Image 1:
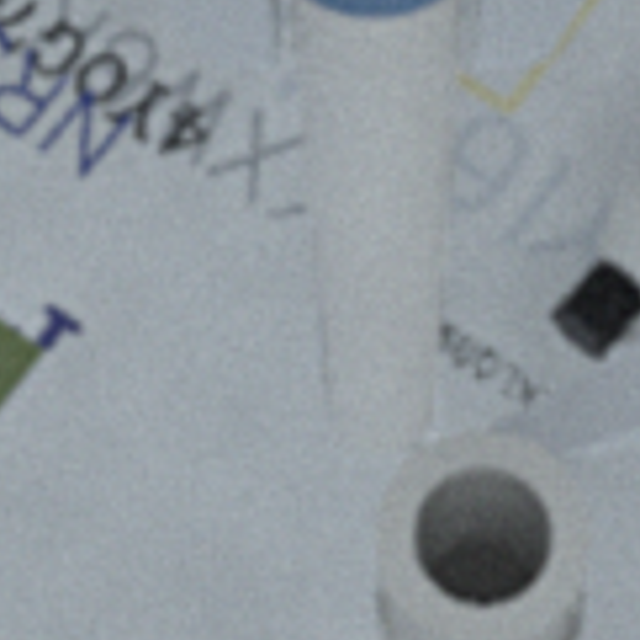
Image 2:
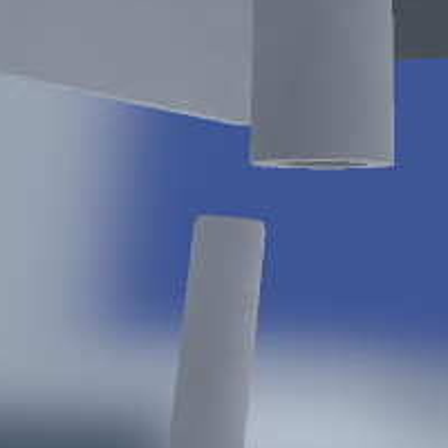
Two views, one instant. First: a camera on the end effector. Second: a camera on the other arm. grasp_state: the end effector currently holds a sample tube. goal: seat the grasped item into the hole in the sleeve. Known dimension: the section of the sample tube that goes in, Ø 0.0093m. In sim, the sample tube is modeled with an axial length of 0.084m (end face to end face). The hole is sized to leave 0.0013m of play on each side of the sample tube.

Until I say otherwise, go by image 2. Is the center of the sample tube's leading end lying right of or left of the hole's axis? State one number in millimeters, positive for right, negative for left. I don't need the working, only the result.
-11.7

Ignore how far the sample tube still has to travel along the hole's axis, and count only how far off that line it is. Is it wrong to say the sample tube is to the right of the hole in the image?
Yes

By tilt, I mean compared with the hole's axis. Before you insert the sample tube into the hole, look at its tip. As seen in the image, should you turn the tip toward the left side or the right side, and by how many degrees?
The left side, 5 degrees

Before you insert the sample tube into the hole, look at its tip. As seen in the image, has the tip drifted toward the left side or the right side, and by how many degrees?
The right side, 5 degrees

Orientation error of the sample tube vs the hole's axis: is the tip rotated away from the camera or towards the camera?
Away

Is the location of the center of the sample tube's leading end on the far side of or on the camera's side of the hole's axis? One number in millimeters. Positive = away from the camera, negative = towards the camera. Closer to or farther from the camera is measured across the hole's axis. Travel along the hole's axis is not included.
5.2
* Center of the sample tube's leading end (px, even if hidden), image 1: (381, 406)
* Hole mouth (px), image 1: (482, 536)
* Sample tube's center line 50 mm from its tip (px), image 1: (378, 145)
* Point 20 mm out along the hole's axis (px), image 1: (485, 490)
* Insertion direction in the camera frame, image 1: [0.04, 0.30, 0.95]
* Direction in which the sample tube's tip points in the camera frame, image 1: [0.01, 0.39, 0.92]
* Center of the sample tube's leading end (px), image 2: (230, 219)
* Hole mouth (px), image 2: (322, 164)
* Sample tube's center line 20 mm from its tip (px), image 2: (213, 381)
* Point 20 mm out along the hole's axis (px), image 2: (321, 328)
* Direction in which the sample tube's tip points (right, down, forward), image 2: [0.08, -0.96, 0.27]
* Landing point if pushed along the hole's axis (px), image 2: (232, 166)
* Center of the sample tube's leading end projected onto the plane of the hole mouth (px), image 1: (384, 424)

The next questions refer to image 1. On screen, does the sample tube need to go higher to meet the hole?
No

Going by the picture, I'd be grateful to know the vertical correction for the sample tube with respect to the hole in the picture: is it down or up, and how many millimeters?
Down, 9.7 mm

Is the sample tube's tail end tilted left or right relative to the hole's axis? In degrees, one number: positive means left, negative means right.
-2

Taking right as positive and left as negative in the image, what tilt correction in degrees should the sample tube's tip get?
2°
